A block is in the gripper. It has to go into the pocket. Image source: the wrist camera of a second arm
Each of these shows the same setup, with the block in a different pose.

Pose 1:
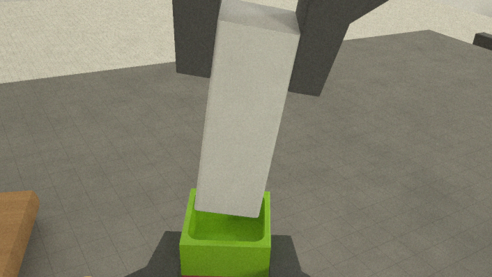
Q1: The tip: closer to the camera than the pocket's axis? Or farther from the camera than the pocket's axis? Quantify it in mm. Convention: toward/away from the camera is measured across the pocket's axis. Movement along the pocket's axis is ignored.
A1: 2 mm closer
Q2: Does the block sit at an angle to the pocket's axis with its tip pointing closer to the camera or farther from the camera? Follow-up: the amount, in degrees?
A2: 0 deg
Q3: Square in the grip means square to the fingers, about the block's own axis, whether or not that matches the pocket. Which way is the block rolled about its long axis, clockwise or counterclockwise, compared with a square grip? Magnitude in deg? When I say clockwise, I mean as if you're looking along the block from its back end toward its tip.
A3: 0 deg
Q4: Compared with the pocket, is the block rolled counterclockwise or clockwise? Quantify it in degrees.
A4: 1 deg counterclockwise
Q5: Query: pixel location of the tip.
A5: [228, 194]

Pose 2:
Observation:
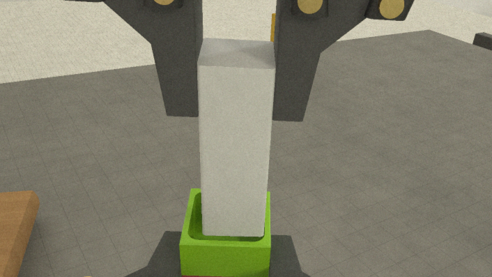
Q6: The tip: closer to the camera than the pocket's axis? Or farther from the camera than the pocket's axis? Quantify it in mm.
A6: 1 mm closer
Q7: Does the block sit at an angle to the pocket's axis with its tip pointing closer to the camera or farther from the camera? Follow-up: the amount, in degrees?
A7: 0 deg
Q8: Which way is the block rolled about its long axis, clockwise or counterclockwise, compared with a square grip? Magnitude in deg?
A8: 0 deg
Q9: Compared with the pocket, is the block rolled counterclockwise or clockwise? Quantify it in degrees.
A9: 1 deg counterclockwise
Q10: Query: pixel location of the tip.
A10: [234, 215]

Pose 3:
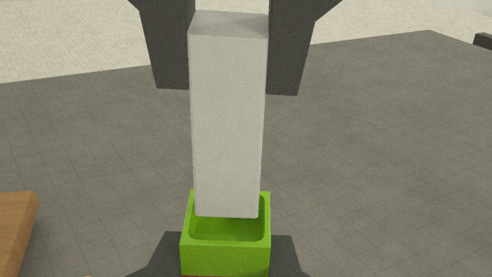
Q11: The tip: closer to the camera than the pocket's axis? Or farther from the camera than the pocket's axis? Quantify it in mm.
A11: 0 mm
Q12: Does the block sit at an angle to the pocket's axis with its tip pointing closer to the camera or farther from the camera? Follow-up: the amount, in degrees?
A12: 0 deg
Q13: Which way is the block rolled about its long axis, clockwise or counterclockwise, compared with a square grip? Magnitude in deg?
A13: 0 deg
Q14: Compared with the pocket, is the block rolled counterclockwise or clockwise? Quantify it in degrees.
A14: 0 deg
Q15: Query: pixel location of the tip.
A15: [228, 197]

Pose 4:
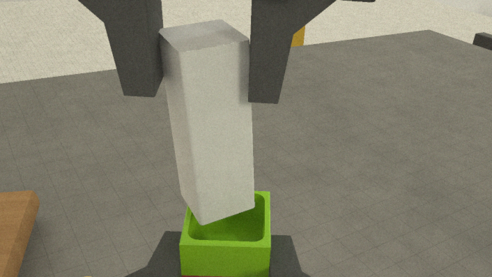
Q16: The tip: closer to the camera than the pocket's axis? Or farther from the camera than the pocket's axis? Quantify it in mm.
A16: 4 mm farther
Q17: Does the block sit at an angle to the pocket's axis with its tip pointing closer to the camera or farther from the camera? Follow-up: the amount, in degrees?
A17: 0 deg
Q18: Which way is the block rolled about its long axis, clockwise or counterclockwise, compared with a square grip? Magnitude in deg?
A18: 28 deg counterclockwise
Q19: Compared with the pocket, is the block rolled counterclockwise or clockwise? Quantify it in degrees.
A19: 28 deg counterclockwise
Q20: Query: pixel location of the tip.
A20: [217, 199]

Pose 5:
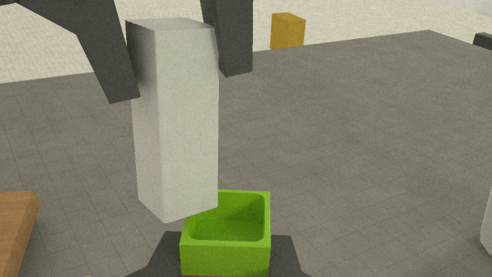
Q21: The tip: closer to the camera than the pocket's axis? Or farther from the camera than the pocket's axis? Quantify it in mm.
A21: 3 mm farther
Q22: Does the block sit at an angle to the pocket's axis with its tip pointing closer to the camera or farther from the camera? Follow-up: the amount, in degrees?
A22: 10 deg closer
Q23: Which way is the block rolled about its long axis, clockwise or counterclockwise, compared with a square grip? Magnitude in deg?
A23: 19 deg counterclockwise
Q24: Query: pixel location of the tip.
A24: [177, 202]

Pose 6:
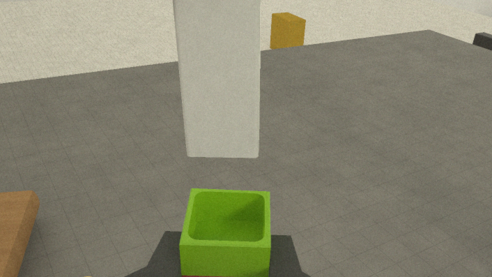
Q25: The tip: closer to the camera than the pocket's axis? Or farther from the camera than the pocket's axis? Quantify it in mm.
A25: 3 mm closer
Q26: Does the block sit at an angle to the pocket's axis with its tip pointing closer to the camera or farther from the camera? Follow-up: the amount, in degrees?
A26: 2 deg closer
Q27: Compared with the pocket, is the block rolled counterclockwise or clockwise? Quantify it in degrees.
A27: 0 deg
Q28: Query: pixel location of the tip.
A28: [225, 139]

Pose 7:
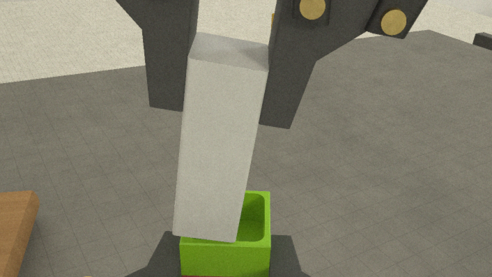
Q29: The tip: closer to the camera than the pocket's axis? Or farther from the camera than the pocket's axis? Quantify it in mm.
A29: 3 mm closer
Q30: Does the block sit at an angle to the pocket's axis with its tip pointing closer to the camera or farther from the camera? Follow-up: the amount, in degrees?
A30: 0 deg
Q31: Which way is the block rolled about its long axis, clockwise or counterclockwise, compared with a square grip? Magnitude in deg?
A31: 0 deg
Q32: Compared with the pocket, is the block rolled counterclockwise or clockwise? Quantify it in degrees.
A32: 0 deg
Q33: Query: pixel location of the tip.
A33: [207, 218]

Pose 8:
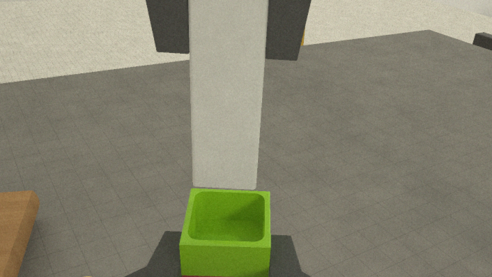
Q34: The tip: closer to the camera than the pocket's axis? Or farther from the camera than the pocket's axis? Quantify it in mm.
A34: 4 mm farther
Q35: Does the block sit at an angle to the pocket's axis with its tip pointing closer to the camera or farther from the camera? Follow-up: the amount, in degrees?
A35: 1 deg closer
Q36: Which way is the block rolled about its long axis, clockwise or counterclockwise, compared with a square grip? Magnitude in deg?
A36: 0 deg
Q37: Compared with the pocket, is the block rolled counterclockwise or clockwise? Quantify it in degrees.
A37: 0 deg
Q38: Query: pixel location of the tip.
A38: [226, 170]
